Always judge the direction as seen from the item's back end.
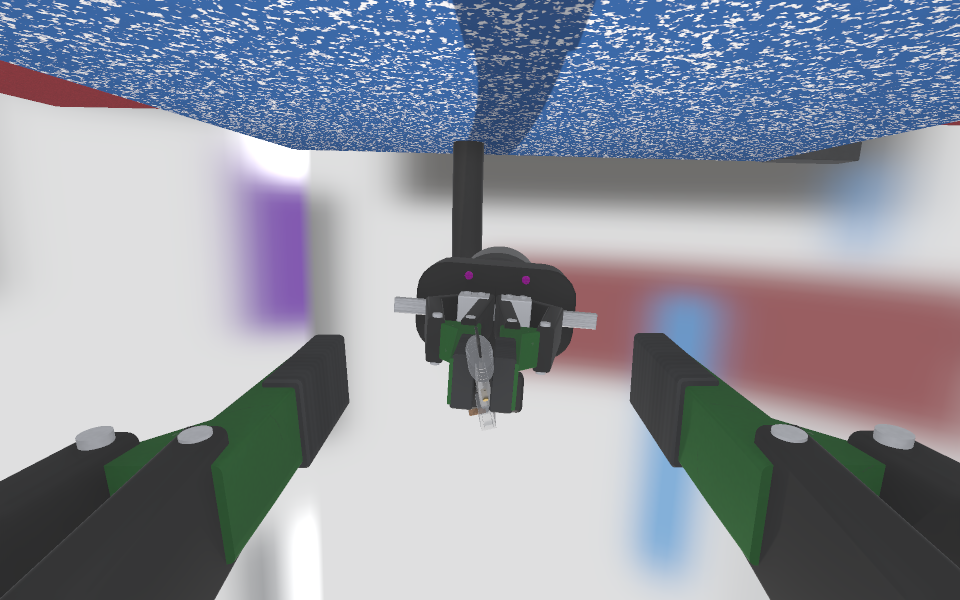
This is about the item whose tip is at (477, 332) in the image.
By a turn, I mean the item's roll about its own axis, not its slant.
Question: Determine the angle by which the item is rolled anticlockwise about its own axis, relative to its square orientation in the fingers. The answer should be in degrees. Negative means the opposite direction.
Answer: -17
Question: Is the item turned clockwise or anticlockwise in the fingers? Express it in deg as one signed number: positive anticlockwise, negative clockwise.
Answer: -17
